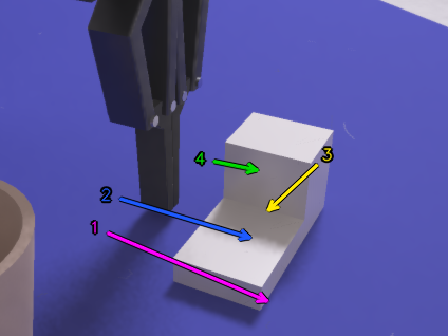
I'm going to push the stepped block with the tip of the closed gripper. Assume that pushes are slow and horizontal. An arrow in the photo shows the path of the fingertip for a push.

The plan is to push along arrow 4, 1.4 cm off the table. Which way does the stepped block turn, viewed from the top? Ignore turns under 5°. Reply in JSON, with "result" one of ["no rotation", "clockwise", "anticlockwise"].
{"result": "clockwise"}
